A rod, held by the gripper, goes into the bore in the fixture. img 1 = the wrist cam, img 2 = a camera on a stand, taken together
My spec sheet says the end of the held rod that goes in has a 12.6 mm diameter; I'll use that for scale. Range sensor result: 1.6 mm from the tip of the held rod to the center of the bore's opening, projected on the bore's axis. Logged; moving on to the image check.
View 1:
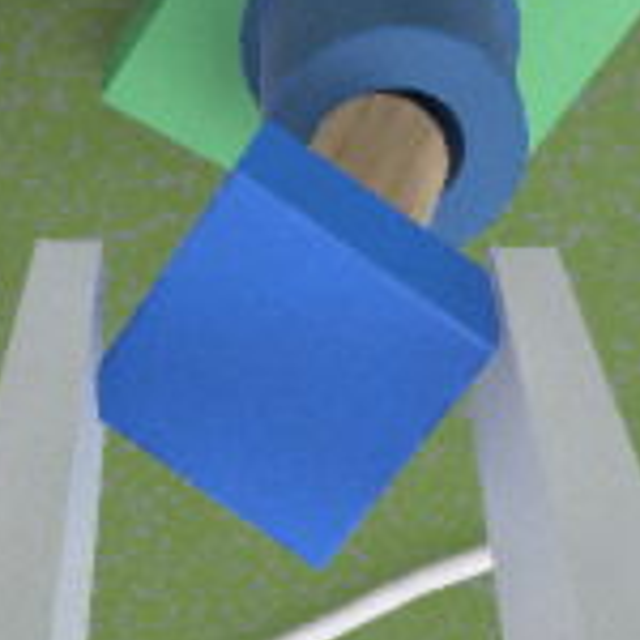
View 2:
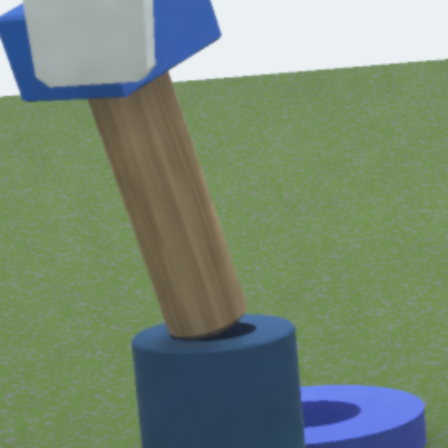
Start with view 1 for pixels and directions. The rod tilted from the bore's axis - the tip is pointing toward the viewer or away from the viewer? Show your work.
Tip at (380, 157)
50 mm back along its center line: (289, 353)
If it were straight, that would be at (419, 472)
The difference has a component of 120.2 px toward the viewer
At about 11.38 px/mm, that's 120.2 / 11.38 = 10.6 mm
Its back end leans asin(10.6 / 50) = 12° that way, so its tip points away from the viewer
Answer: away

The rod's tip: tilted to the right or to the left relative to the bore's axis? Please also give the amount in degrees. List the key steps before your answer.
Tip at (380, 157)
50 mm back along its center line: (289, 353)
If it were straight, that would be at (419, 472)
The difference has a component of 111.6 px to the left
At about 13.83 px/mm, that's 111.6 / 13.83 = 8.1 mm
Its back end leans asin(8.1 / 50) = 9° that way, so its tip points to the right
Answer: right, 9°

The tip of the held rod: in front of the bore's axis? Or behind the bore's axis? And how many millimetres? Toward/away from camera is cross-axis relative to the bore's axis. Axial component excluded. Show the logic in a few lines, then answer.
View 1: tip at (380, 157), bore at (394, 151)
View 2: tip at (209, 323), bore at (213, 331)
Let g be the gap along the axis, d the offset away from view 1's camera, and s the offset to the right in view 1
s ≈ -1.4 mm
In view 1 it looks 0.4 mm out along the axis: 0.46 g + 0.89 d + 0.01 s = 0.4
In view 2 it looks 1.2 mm out along the axis: 0.98 g - 0.01 d + 0.21 s = 1.2
Solving: g = 1.5 mm, d = -0.3 mm
Answer: in front, 0.3 mm

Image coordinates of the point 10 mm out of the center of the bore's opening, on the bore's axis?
(401, 202)

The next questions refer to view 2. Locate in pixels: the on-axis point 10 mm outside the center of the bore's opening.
(207, 267)

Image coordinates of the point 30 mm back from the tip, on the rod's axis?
(147, 143)

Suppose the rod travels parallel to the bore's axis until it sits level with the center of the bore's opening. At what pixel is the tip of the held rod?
(210, 333)

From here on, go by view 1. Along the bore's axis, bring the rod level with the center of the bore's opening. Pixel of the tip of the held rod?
(379, 150)

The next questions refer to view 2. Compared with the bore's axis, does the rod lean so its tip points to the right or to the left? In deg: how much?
right, 13°

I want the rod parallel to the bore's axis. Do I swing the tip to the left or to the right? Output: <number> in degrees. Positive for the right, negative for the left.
-13
